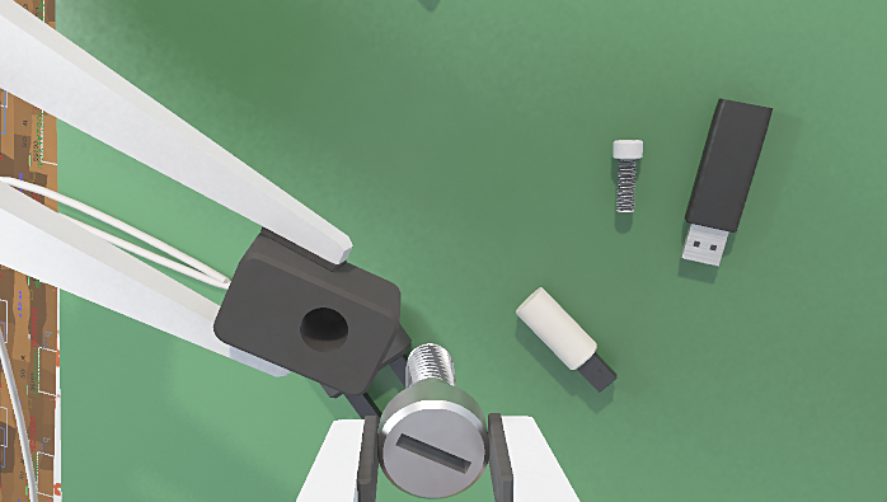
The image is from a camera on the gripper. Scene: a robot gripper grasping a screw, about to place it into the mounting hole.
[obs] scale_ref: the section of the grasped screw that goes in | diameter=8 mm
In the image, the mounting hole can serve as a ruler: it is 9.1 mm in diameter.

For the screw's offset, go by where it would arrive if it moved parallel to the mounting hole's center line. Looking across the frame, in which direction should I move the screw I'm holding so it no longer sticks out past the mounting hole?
To the left.
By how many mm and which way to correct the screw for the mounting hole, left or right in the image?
19.3 mm left
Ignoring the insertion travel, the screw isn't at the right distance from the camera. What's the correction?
Move it farther from the camera.
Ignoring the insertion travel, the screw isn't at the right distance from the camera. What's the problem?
It's too close to the camera.
